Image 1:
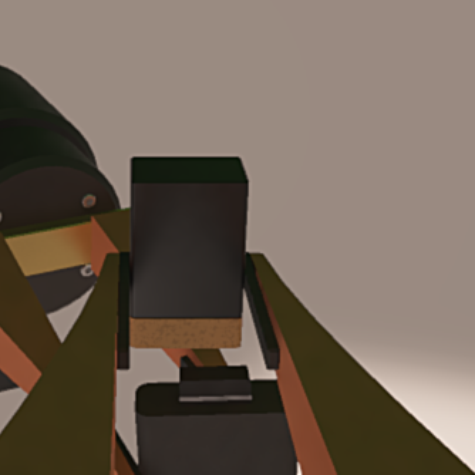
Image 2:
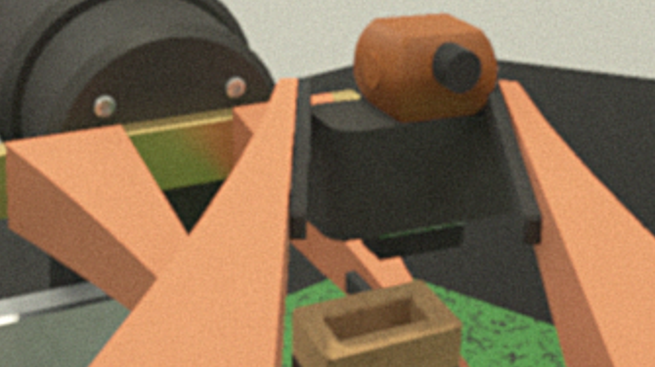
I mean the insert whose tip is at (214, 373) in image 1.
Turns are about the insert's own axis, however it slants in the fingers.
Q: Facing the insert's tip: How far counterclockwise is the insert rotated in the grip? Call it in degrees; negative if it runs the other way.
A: -27
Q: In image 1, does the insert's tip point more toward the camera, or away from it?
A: Toward
